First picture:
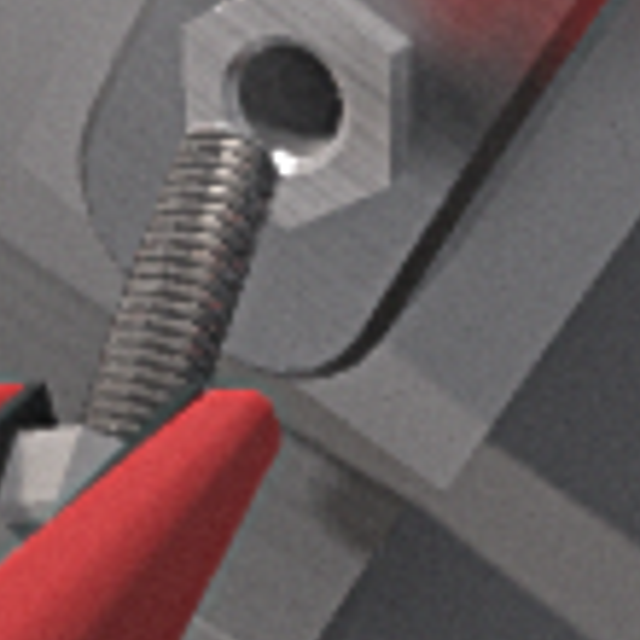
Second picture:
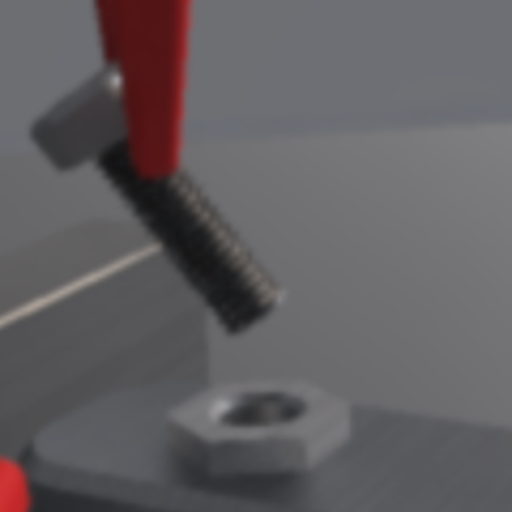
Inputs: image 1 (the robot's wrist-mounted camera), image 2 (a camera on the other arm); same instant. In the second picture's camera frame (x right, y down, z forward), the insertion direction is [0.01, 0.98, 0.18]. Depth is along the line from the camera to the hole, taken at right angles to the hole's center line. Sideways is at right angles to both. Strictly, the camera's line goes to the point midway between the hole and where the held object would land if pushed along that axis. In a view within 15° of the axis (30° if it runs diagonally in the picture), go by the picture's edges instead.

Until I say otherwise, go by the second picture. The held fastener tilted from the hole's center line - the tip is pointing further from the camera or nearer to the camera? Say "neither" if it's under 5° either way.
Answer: neither

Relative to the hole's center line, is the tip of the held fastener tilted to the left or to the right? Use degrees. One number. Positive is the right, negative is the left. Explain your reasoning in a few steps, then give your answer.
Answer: Tip at (256,313)
30 mm back along its center line: (86,98)
If it were straight, that would be at (247,44)
The difference has a component of 162.4 px to the left
At about 9.56 px/mm, that's 162.4 / 9.56 = 17.0 mm
Its back end leans asin(17.0 / 30) = 35° that way, so its tip points to the right
So: +35
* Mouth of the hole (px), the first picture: (284,104)
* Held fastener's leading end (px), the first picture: (232,154)
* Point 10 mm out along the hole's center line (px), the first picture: (226,146)
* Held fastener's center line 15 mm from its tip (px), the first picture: (166,337)
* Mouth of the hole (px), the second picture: (258,408)
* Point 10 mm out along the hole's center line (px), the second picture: (255,324)
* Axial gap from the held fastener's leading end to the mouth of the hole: 11.6 mm
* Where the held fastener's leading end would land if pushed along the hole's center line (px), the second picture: (259,413)
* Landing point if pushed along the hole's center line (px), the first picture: (300,105)
